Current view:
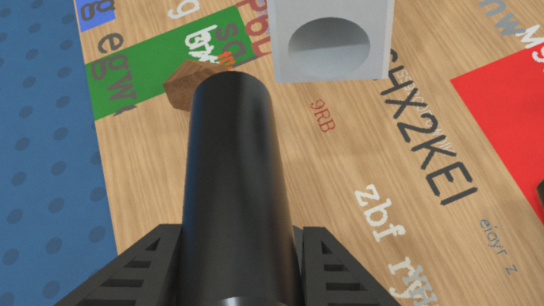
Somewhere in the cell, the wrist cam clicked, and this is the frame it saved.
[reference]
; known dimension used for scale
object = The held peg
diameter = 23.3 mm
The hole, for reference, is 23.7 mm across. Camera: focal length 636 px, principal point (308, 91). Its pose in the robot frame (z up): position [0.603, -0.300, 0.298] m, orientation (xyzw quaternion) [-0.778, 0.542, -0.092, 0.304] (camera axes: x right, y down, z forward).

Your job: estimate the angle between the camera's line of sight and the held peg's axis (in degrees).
28°
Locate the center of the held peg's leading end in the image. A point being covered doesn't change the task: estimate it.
(231, 104)
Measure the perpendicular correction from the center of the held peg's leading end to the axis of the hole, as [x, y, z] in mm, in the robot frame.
[14.2, -26.6, 6.2]
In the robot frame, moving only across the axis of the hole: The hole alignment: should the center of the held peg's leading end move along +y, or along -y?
-y
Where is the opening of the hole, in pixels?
(329, 48)
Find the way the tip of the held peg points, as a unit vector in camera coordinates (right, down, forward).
[-0.13, -0.46, 0.88]
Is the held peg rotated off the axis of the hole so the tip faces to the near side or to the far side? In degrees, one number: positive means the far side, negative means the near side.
20
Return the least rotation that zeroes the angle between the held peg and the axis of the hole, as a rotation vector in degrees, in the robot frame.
[7, -17, -10]
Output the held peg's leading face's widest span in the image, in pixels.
67 px
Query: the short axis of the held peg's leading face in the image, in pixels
58 px
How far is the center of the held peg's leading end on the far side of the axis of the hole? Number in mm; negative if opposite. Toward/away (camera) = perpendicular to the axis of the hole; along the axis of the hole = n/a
13
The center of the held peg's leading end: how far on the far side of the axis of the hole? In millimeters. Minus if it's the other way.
13
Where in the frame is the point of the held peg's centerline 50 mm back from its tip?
(236, 212)
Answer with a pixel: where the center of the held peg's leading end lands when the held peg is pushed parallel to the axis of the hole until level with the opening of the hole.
(233, 79)
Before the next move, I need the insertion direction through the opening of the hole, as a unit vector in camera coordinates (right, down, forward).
[-0.03, -0.73, 0.68]
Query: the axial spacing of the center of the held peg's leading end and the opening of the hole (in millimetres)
10 mm
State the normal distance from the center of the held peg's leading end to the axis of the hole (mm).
31 mm
